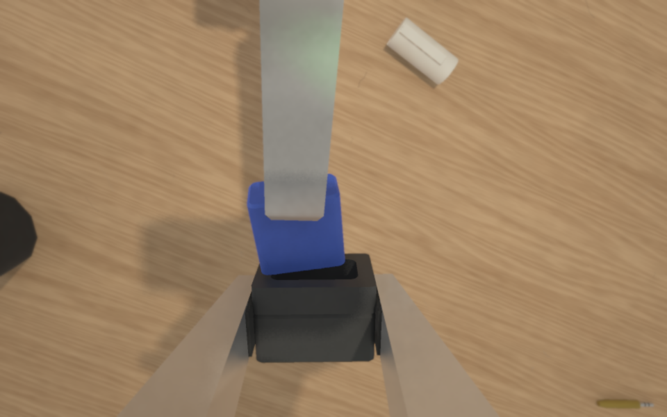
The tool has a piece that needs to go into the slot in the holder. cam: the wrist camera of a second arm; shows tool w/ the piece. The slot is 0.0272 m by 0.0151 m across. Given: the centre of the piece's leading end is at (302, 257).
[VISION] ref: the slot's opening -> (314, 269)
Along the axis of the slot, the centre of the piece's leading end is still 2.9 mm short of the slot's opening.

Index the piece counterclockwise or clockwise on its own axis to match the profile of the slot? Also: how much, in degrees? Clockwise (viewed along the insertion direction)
Clockwise, 5 degrees

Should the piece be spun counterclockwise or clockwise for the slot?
Clockwise

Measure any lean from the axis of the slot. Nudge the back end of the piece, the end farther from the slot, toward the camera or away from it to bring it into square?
Away from it

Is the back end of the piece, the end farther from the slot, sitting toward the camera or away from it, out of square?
Toward the camera

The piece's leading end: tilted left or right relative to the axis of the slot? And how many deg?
Right, 5 degrees

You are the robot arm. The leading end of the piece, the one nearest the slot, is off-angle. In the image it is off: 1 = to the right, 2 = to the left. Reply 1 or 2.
1

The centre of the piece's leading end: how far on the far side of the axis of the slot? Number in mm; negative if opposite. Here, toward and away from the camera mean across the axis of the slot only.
2.6

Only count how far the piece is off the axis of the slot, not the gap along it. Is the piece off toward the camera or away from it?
away
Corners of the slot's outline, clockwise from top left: (275, 259), (355, 259), (358, 279), (269, 280)
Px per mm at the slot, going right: 3.1
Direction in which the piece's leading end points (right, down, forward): [0.07, 0.84, 0.54]
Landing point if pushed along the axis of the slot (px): (303, 266)
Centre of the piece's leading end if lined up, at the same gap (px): (314, 260)
